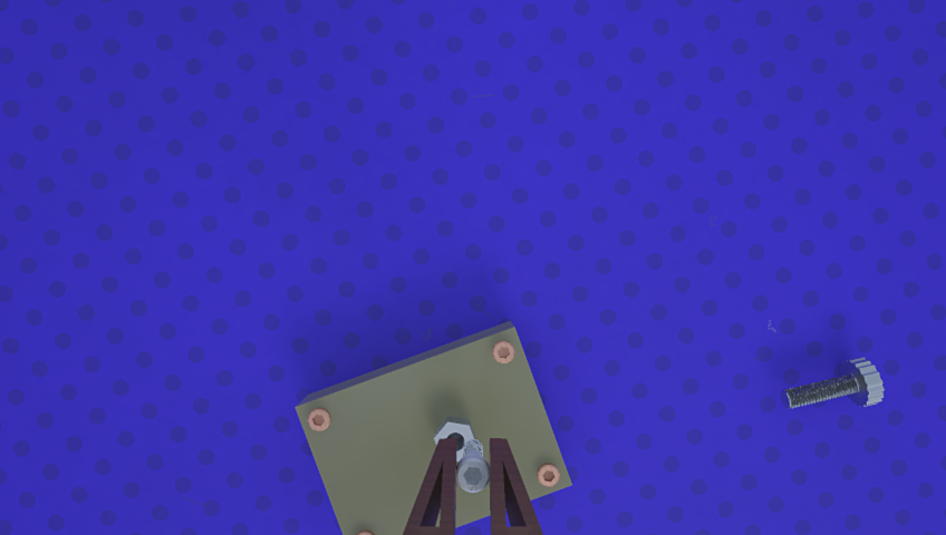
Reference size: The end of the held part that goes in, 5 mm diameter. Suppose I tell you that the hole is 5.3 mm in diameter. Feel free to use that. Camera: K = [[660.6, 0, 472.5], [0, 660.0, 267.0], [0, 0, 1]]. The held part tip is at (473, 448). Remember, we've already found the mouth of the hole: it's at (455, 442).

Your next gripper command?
Move the held part 4.7 mm left and 1.7 mm to the far side. Then slide it straight in.
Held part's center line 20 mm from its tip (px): (472, 473)
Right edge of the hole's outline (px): (464, 441)
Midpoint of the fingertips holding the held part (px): (473, 453)
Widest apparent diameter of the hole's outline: 19 px
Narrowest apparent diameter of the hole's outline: 19 px
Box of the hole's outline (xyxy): [445, 432, 464, 451]
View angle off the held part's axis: 16.1°
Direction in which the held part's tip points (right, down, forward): [0.00, -0.01, 1.00]
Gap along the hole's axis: 12.0 mm
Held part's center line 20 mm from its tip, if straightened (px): (474, 474)
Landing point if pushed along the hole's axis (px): (472, 435)
